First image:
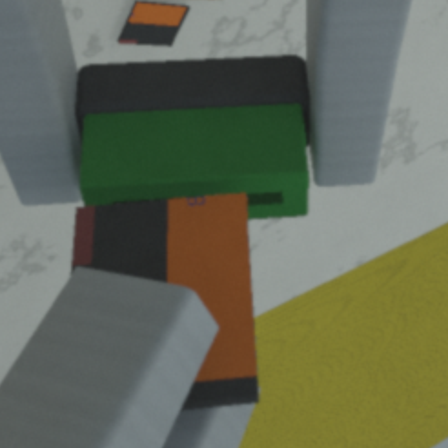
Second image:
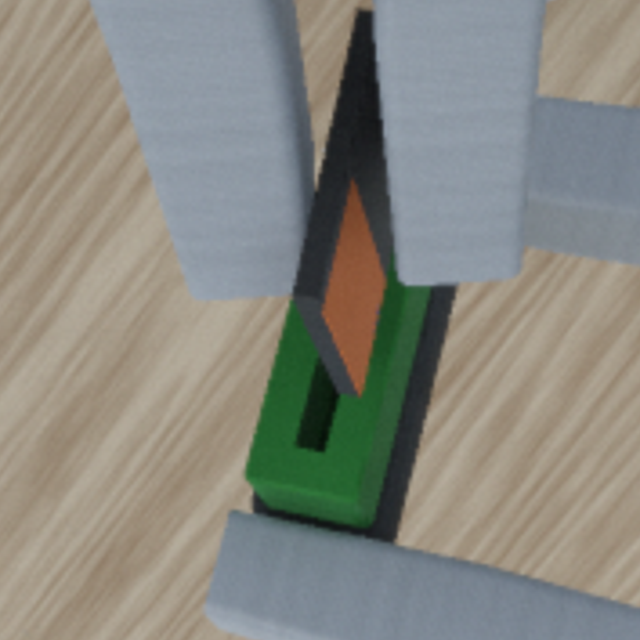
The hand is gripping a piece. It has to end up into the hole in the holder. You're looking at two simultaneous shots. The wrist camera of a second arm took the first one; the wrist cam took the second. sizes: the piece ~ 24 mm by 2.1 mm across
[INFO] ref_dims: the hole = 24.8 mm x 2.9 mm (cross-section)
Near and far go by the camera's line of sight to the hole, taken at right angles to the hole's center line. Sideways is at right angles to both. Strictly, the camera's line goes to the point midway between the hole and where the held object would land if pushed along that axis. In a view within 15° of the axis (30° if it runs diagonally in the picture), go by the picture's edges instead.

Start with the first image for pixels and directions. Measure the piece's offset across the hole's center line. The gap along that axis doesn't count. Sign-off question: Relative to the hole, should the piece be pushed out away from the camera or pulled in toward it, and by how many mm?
Out away from the camera, 1.7 mm
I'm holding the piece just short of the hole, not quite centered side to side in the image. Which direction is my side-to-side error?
Leftward.
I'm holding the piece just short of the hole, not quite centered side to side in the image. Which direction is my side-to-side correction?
Rightward.
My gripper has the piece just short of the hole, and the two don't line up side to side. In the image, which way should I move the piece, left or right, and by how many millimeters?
Right, 5.0 mm
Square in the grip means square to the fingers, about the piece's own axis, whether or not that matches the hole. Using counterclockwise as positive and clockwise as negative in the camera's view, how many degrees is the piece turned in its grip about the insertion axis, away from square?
-15°
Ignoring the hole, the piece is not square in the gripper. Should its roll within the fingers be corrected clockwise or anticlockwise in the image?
Anticlockwise
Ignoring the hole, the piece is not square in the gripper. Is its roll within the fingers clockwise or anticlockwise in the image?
Clockwise
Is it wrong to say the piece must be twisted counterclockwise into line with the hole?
Yes
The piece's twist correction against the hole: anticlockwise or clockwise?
The twist correction is clockwise.
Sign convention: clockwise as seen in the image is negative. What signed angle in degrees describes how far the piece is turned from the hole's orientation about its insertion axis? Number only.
2
